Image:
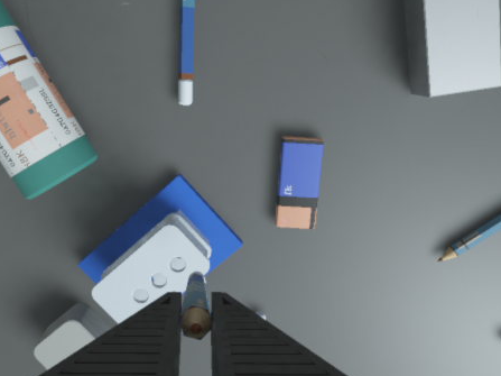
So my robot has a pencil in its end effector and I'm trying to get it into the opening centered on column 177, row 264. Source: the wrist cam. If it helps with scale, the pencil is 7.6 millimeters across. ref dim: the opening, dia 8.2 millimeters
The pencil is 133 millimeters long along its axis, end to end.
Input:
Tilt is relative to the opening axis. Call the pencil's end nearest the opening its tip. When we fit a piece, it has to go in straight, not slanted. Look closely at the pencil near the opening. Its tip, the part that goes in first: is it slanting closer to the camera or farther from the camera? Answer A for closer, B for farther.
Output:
B
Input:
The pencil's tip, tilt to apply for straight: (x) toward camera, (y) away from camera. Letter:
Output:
x
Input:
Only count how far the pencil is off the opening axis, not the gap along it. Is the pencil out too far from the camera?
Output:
No
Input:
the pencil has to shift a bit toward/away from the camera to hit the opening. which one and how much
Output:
away, 6.1 mm
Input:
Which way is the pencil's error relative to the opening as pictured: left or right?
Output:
Right
